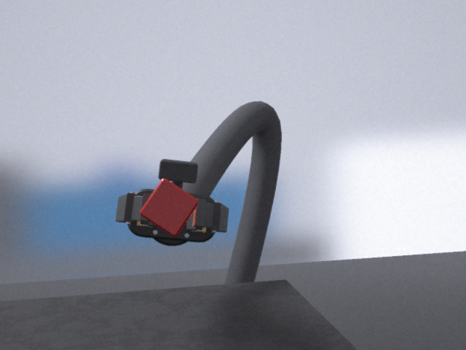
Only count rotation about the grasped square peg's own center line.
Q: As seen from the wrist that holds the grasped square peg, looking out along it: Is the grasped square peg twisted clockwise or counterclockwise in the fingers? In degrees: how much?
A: counterclockwise, 27 degrees
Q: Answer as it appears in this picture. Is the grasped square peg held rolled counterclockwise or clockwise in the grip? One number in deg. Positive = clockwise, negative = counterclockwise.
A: 27
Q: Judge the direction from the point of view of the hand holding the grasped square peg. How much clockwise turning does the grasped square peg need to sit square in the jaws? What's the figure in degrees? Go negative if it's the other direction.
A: 27
